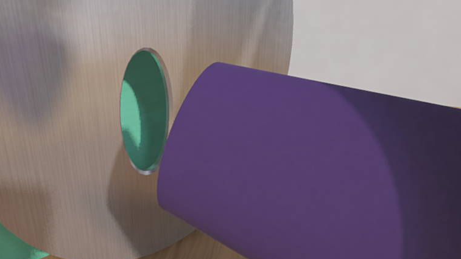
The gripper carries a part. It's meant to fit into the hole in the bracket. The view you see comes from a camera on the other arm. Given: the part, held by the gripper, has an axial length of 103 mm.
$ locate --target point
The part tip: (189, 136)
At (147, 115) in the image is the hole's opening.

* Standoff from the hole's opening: 38 mm
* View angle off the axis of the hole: 40°
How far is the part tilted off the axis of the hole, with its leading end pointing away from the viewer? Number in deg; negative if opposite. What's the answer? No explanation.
-2
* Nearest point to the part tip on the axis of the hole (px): (233, 147)
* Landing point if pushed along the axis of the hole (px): (105, 103)
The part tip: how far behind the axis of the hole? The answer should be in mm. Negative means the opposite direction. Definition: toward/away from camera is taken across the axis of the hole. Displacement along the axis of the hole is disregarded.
-17
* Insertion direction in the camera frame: [-0.61, -0.33, 0.72]
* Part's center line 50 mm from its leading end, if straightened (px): (406, 222)
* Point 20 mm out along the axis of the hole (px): (188, 130)
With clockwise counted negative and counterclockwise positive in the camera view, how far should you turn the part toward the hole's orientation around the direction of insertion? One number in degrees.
+30°
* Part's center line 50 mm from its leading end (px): (411, 221)
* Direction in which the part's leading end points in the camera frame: [-0.64, -0.33, 0.69]
